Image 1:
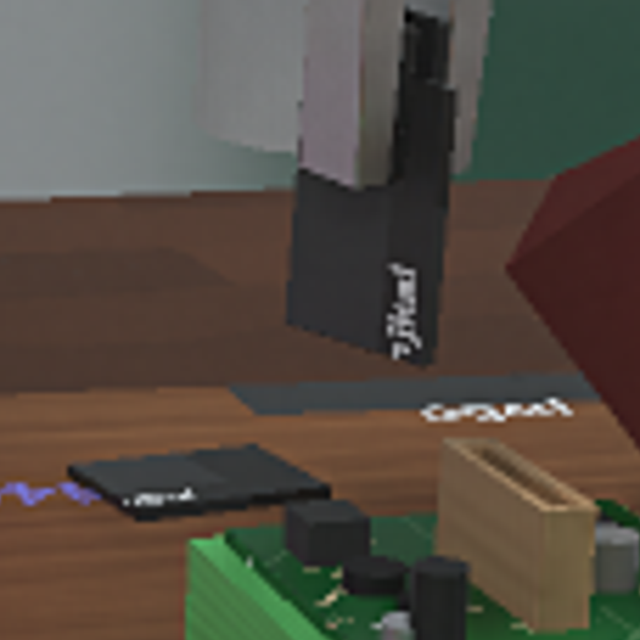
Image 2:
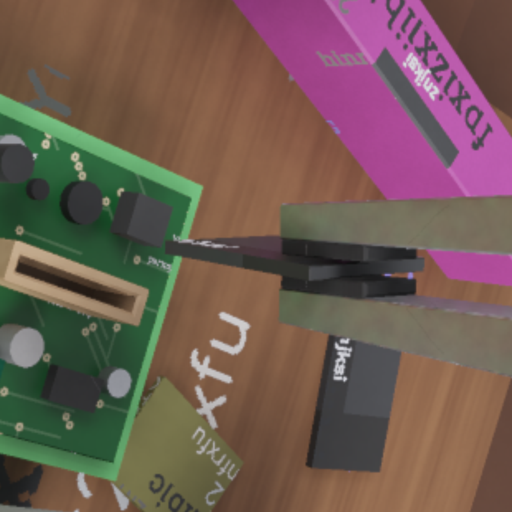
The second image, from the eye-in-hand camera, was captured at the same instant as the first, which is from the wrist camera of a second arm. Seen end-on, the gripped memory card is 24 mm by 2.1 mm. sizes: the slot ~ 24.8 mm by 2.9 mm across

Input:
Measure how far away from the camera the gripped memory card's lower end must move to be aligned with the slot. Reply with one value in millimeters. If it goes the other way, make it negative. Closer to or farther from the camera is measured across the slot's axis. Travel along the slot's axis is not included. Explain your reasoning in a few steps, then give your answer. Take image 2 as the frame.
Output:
Image 2: leading end at (221, 244), slot at (79, 285)
Image 1: leading end at (357, 344), slot at (517, 472)
Let g be the gap along the axis, d the offset away from image 2's camera, and s the offset downward in image 2
s ≈ -10.0 mm
In image 2 it looks 21.7 mm out along the axis: 0.58 g + 0.82 d + 0.04 s = 21.7
In image 1 it looks 13.4 mm out along the axis: 0.96 g + 0.23 d + 0.17 s = 13.4
Solving: g = 11.2 mm, d = 19.1 mm
So: -19.1
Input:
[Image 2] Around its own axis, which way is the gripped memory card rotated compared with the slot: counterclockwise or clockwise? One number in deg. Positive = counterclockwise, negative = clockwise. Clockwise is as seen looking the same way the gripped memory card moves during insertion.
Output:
20
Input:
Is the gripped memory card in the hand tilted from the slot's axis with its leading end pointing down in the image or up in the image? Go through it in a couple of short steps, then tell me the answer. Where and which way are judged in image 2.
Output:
Leading end at (221, 244)
30 mm back along its center line: (359, 267)
If it were straight, that would be at (358, 259)
The difference has a component of 6.9 px down in the image
At about 6.94 px/mm, that's 6.9 / 6.94 = 1.0 mm
Its back end leans asin(1.0 / 30) = 2° that way, so its leading end points up in the image
So: up
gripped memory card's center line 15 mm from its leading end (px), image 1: (368, 217)
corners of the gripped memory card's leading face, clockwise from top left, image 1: (284, 324), (297, 322), (434, 365), (421, 367)
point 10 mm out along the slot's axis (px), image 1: (522, 386)
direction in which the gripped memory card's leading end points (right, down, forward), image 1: [-0.09, 0.99, 0.13]
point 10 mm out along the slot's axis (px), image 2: (115, 291)
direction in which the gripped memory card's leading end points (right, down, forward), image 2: [-0.56, -0.16, 0.81]
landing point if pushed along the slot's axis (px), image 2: (178, 239)
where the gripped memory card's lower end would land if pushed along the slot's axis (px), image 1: (352, 437)
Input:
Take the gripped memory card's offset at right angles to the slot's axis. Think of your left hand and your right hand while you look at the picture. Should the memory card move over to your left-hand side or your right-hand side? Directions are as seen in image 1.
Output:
It should move over to the right-hand side.
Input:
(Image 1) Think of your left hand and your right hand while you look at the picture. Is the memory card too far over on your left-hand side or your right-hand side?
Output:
It's too far over on the left-hand side.
